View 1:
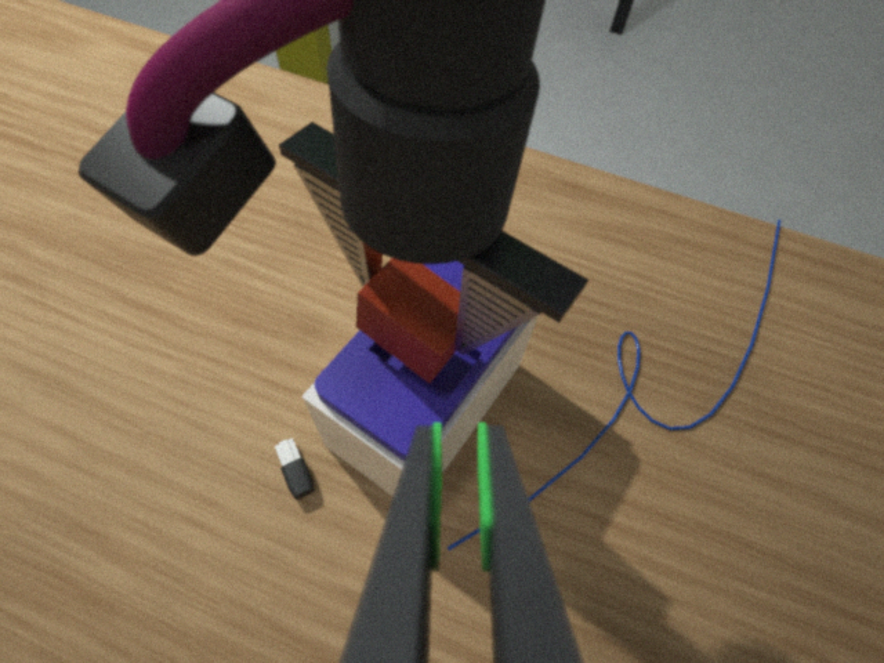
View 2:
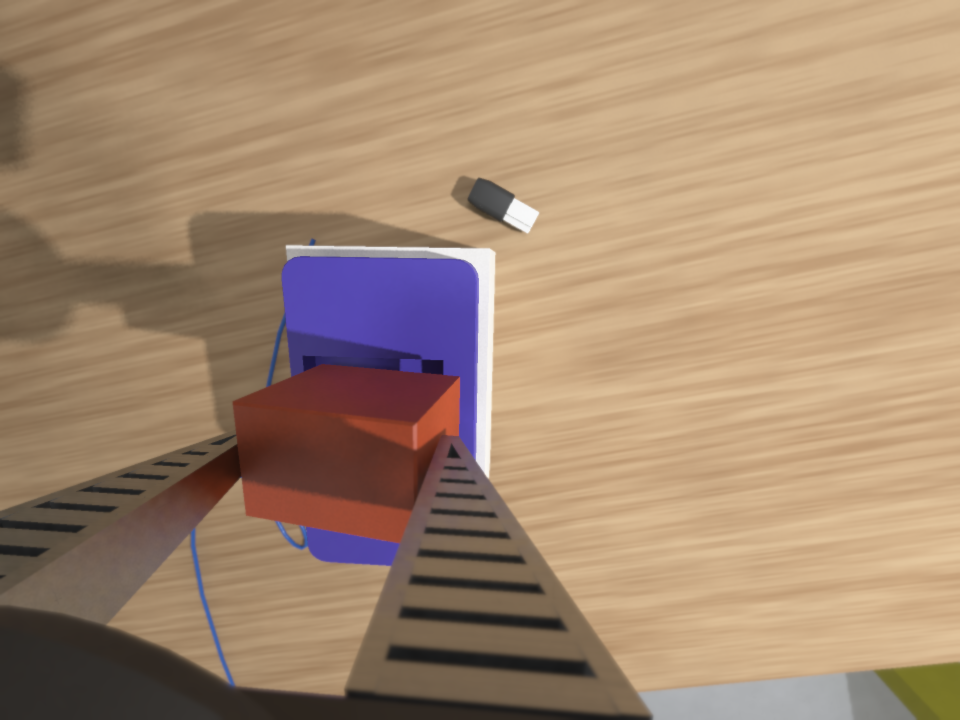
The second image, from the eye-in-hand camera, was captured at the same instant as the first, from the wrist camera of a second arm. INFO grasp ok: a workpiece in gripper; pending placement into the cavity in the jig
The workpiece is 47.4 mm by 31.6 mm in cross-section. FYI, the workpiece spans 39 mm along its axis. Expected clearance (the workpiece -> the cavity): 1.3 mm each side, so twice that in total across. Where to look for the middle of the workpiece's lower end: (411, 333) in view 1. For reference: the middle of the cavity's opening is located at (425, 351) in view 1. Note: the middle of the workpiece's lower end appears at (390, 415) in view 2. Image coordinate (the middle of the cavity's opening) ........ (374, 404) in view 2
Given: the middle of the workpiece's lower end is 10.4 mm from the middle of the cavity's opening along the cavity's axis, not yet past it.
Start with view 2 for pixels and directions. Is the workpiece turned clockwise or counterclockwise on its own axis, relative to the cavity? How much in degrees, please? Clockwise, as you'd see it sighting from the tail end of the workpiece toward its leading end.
clockwise, 0.7°
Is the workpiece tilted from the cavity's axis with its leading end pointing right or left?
right
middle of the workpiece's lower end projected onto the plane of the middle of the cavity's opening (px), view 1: (411, 343)
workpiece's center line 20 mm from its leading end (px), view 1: (415, 317)
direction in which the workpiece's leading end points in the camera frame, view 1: [-0.16, 0.40, 0.90]
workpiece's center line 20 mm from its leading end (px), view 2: (360, 441)
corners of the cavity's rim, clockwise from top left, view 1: (406, 305), (482, 353), (445, 402), (367, 349)
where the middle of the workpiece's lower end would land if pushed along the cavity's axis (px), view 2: (398, 404)
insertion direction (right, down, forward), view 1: [-0.04, 0.49, 0.87]
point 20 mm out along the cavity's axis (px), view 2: (353, 427)
